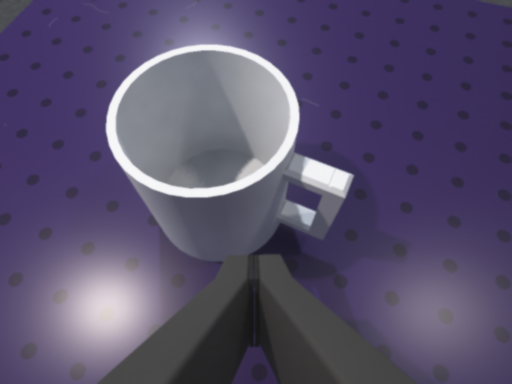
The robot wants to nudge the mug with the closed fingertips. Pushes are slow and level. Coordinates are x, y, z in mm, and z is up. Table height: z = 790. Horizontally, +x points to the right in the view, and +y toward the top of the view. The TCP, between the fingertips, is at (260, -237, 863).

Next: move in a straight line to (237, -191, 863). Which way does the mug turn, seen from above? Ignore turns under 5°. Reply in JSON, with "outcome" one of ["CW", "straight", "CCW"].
{"outcome": "CW"}

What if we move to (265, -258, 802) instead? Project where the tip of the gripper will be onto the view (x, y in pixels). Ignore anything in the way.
(265, 352)

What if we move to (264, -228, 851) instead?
(264, 268)
